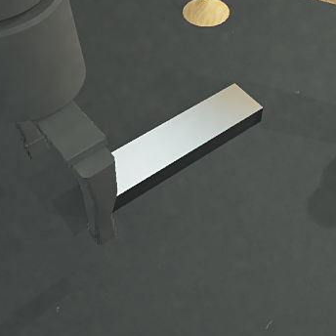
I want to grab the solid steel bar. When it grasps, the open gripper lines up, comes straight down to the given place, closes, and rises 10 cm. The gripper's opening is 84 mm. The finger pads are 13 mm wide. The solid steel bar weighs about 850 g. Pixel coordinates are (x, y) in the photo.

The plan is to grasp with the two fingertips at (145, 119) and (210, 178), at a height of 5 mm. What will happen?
It's held firmly, and lifts cleanly.
